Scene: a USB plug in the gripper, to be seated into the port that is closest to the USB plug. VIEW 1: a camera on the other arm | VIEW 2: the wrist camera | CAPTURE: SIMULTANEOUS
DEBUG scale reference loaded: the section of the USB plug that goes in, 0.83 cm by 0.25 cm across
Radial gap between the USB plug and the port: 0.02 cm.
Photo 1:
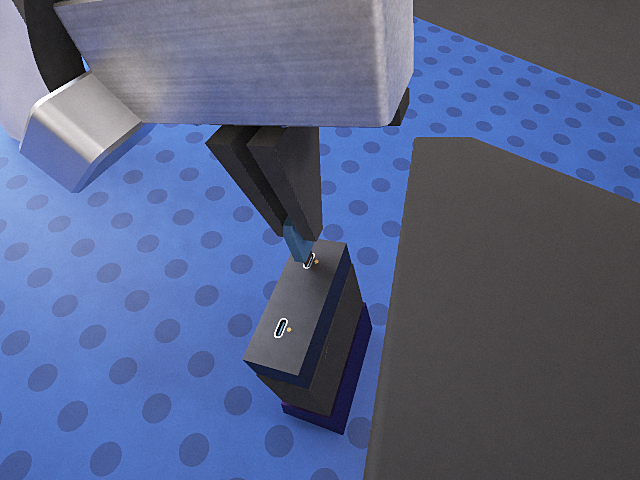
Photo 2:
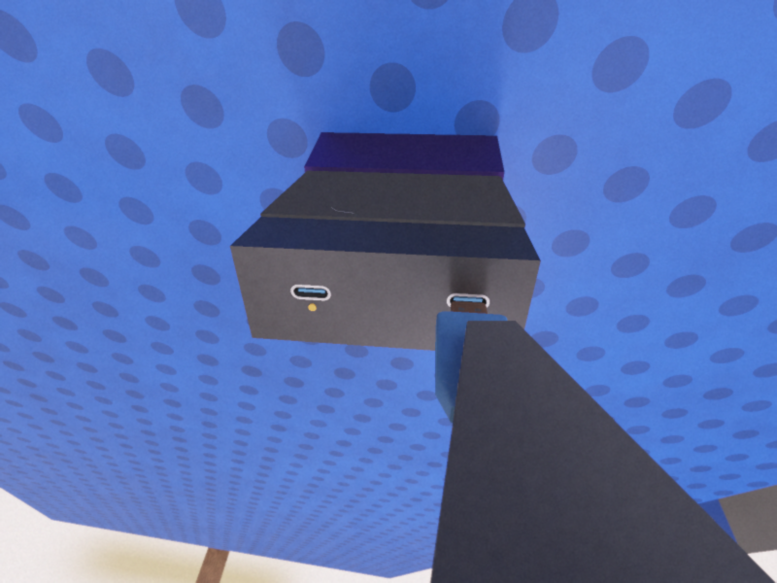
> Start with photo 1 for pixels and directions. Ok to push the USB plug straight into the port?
Yes. It's lined up and straight, so guide it straight in.
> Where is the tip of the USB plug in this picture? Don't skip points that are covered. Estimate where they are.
[308, 258]
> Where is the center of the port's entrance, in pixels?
[309, 260]
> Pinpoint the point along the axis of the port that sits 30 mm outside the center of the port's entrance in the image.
[293, 222]
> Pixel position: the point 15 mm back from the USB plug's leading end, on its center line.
[301, 240]
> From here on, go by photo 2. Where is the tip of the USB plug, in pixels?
[468, 305]
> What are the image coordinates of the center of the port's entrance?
[468, 301]
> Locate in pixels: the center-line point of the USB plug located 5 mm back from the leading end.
[469, 318]
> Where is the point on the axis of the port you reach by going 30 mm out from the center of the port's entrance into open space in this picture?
[480, 398]
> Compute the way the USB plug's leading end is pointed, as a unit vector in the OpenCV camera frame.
[0.11, -0.53, 0.84]
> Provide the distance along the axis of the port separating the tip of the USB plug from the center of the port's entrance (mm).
1.7
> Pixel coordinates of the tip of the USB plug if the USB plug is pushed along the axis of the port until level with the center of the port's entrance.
[467, 301]
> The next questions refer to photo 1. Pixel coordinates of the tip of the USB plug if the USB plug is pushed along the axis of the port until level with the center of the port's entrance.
[309, 260]
